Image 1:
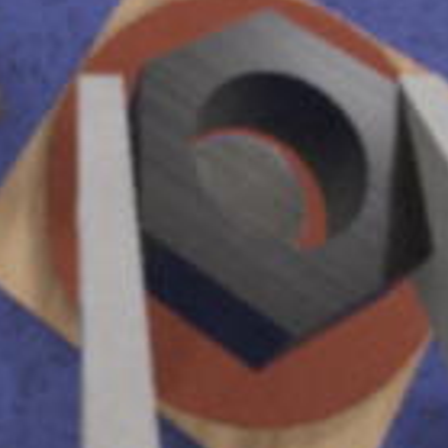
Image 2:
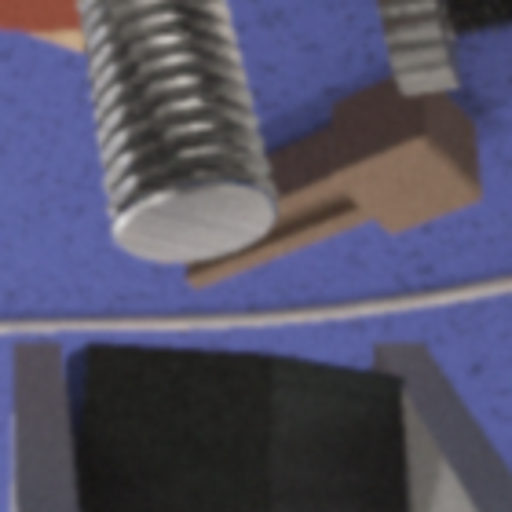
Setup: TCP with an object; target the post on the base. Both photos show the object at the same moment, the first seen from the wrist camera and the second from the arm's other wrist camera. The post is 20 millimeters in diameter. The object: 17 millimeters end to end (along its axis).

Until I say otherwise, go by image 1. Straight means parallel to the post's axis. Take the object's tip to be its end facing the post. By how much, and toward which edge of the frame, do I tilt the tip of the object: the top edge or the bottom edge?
16° toward the top edge
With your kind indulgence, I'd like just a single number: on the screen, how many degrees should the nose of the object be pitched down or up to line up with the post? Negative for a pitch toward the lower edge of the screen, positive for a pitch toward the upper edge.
+16°
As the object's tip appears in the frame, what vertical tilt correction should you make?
Tip tilted up
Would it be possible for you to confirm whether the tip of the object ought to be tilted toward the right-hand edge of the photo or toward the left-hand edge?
It ought to be tilted toward the right-hand edge.
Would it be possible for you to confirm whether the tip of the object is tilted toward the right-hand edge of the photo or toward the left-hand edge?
It is tilted toward the left-hand edge.
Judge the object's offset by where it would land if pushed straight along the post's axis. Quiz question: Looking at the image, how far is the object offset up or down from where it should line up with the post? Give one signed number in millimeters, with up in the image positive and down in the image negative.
-0.9 mm
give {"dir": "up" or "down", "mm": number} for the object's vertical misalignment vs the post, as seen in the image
{"dir": "down", "mm": 0.9}
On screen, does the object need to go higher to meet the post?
Yes
